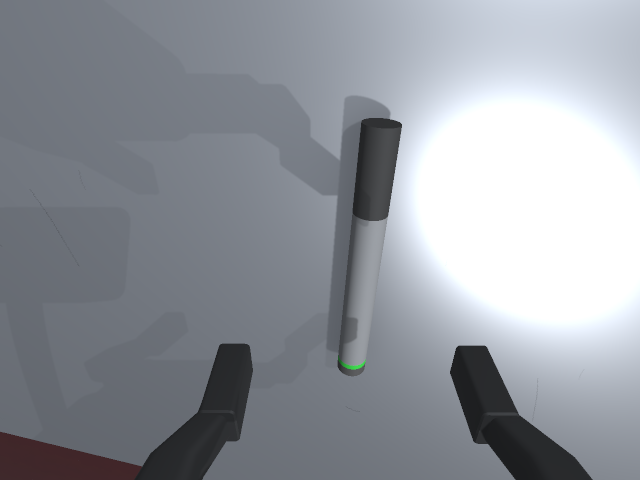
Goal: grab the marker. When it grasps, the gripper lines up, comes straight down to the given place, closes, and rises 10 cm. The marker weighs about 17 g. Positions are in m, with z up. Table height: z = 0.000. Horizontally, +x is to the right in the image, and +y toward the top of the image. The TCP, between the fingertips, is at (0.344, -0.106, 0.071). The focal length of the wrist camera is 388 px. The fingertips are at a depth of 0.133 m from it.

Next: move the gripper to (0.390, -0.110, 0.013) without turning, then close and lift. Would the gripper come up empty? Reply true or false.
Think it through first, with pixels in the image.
Open fingertips: (368, 269) and (512, 270)
Their height above the table: 0.013 m
Way in: a finger hits the marker at (363, 284).
Answer: true

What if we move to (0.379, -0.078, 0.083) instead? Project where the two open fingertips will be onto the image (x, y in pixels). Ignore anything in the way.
(361, 322) and (607, 324)

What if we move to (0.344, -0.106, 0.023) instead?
(268, 275) and (422, 275)

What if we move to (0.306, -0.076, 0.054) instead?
(143, 257) and (343, 258)
